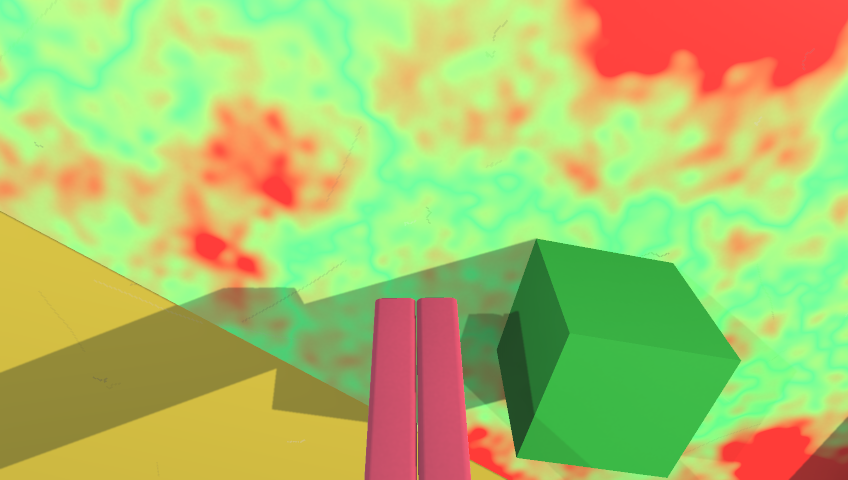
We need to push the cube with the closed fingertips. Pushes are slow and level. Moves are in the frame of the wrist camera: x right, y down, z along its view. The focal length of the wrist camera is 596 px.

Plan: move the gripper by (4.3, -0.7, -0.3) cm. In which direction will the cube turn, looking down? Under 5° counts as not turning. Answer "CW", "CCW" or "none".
CW

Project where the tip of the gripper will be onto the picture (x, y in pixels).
(625, 299)

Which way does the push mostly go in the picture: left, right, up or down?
right

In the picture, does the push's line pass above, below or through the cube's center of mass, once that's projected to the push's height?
Above it
